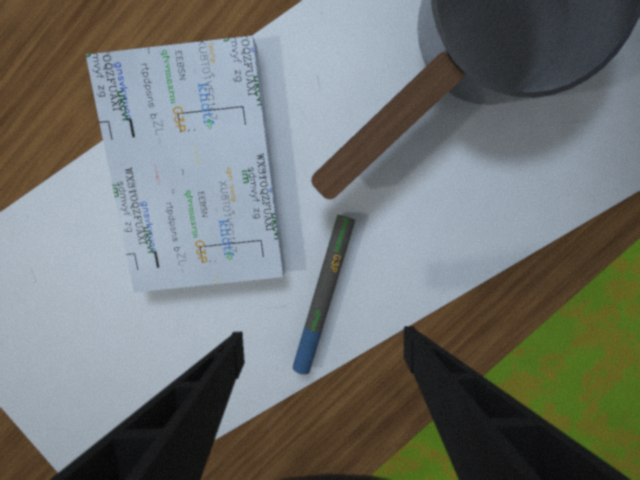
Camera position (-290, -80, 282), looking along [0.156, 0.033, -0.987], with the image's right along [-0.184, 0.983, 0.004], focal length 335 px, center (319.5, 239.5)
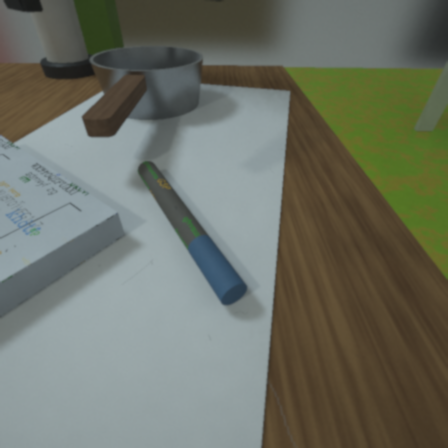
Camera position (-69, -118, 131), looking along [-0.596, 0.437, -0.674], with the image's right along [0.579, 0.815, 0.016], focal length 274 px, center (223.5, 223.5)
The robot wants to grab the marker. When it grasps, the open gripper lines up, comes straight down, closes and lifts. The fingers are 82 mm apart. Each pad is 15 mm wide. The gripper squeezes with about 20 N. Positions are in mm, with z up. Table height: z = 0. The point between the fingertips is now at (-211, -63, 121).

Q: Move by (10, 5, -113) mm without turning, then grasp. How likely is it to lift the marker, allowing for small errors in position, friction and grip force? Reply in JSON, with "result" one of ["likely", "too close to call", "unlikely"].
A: {"result": "too close to call"}

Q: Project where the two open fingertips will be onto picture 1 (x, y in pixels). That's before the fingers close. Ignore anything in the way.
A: (277, 295) and (373, 292)

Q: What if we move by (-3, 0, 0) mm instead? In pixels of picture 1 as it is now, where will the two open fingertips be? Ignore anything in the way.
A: (244, 341) and (404, 336)

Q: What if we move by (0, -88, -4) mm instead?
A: (76, 314) and (235, 309)

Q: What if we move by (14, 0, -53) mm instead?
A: (258, 328) and (379, 325)
